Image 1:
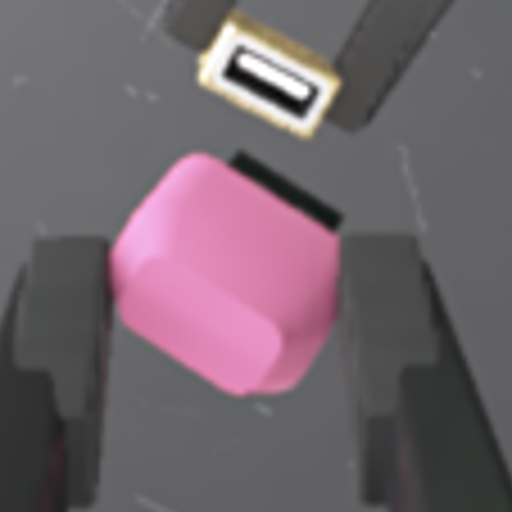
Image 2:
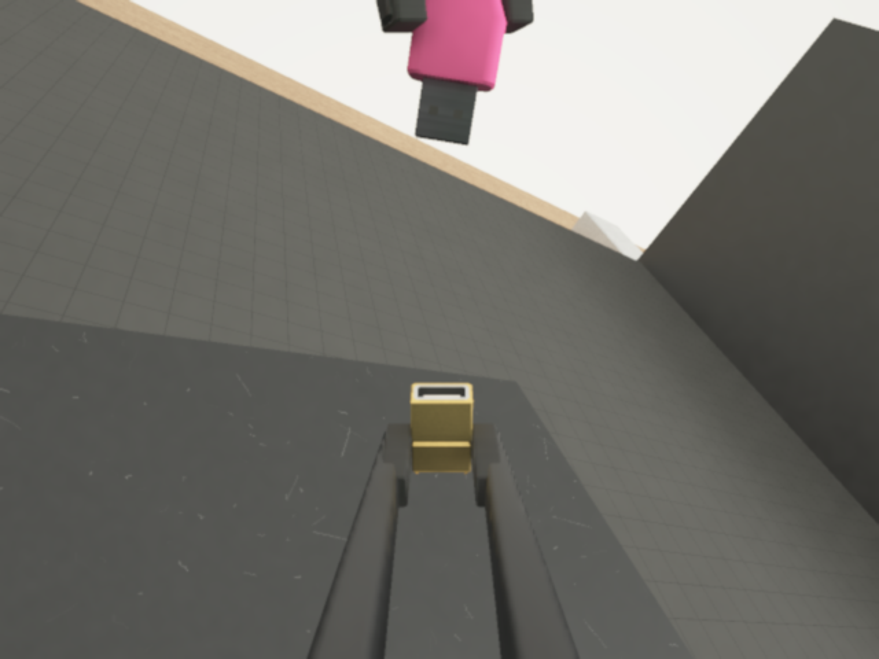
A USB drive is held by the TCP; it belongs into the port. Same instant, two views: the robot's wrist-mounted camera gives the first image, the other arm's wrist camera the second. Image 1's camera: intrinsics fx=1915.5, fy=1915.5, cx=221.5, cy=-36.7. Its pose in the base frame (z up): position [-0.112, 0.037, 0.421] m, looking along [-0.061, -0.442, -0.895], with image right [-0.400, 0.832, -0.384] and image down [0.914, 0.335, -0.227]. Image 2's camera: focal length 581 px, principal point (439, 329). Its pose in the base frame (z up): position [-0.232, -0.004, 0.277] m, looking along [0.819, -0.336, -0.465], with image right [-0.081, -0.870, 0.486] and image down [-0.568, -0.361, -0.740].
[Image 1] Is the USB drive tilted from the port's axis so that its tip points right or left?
right

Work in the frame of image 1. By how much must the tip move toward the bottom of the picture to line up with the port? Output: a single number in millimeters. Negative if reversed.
-3

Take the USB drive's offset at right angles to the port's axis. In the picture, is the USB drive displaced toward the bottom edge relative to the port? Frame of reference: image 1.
Yes

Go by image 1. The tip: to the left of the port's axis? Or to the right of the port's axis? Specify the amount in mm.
left, 1 mm

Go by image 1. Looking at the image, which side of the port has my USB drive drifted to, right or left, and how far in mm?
Left, 1 mm

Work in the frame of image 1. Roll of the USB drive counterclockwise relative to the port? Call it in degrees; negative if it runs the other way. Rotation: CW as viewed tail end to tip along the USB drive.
-2

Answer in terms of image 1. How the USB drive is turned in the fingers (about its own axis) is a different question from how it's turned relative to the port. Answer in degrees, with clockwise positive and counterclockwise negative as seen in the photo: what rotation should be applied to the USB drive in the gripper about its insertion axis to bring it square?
-30°

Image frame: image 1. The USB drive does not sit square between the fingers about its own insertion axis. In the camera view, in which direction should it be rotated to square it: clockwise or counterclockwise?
Counterclockwise

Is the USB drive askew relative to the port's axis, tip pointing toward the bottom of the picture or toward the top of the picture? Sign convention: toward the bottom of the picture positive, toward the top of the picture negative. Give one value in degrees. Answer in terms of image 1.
-8

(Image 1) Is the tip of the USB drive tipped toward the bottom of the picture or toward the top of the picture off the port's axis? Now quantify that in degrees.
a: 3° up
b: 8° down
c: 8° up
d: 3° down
c
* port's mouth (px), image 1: (270, 82)
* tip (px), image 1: (281, 199)
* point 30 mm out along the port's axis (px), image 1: (281, 117)
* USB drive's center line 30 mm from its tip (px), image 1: (201, 321)
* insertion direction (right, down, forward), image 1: [-0.01, -0.07, 1.00]
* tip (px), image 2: (441, 141)
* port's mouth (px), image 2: (441, 392)
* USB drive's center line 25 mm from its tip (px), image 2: (460, 17)
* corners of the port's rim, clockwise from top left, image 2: (417, 386), (465, 386), (465, 397), (417, 397)
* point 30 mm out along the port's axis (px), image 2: (441, 288)
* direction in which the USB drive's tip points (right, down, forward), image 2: [-0.16, 0.96, 0.22]
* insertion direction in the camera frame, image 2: [0.00, 0.88, 0.47]
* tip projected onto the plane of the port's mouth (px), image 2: (441, 385)
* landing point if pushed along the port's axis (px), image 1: (259, 104)
